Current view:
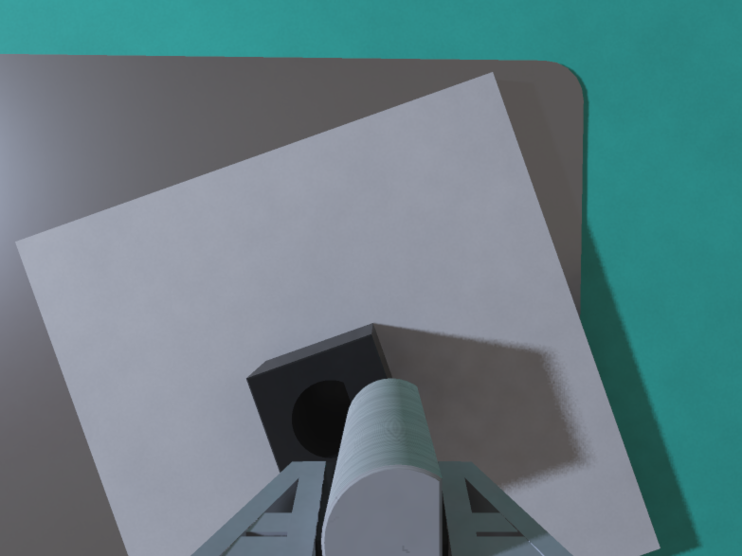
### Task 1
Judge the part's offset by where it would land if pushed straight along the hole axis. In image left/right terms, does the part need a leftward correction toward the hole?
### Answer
Yes
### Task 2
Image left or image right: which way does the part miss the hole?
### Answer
Image right
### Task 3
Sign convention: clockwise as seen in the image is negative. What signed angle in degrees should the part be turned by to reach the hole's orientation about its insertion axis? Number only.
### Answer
20
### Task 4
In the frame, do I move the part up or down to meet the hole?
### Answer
down
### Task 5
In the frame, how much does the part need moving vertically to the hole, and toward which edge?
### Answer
8 mm, toward the bottom edge
